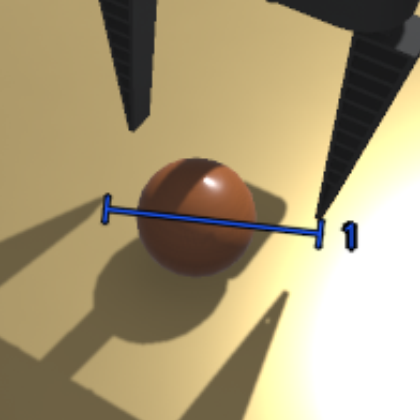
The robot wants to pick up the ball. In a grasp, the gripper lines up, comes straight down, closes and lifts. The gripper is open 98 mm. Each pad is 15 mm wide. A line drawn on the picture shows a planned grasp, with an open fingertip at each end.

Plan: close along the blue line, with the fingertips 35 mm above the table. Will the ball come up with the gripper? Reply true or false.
true
